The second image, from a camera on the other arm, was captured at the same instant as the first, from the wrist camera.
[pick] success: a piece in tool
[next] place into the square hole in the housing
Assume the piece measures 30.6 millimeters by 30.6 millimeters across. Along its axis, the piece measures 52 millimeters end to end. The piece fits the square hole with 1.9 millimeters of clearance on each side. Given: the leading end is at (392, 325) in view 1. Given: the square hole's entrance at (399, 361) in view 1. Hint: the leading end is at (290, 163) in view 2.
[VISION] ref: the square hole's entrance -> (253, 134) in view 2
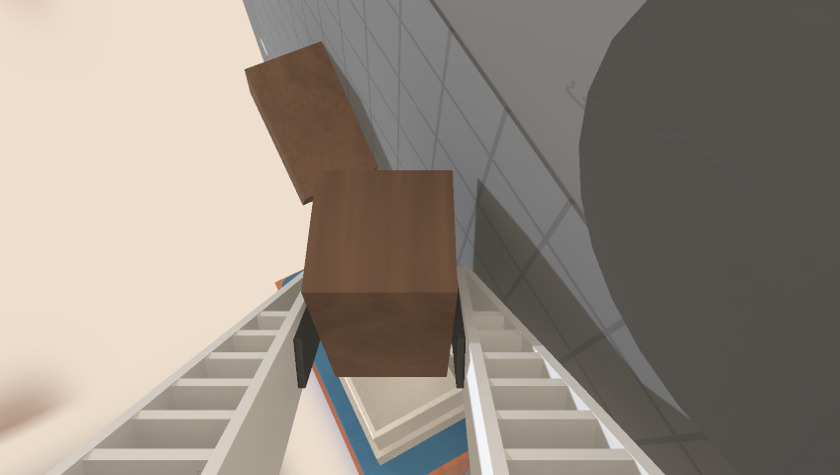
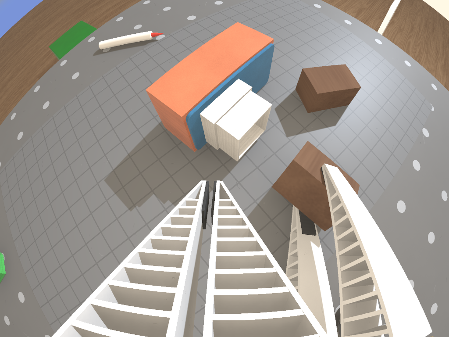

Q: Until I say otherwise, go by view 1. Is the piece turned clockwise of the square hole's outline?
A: Yes.
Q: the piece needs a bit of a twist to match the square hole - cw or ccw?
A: ccw
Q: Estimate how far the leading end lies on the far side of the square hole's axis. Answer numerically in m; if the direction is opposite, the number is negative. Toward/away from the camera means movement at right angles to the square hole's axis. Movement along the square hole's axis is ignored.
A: -0.0012
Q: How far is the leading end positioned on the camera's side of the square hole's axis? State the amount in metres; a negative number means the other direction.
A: 0.0012
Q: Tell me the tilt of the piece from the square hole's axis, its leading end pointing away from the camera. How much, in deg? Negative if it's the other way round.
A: -0.1
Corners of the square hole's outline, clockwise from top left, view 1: (333, 342), (419, 299), (467, 381), (375, 431)
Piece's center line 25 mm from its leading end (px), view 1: (388, 285)
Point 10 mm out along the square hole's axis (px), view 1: (396, 351)
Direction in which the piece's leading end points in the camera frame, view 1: [0.00, 0.54, 0.84]
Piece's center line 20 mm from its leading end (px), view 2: (311, 180)
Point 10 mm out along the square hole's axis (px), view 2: (264, 142)
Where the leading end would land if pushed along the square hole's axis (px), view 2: (252, 135)
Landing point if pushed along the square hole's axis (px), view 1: (400, 364)
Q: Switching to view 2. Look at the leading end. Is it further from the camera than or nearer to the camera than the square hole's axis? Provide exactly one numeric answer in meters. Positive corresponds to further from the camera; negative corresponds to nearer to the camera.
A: -0.0005
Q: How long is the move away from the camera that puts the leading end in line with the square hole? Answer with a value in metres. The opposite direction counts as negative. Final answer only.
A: 0.0005
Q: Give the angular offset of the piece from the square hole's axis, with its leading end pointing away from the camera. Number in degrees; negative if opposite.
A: -1.7
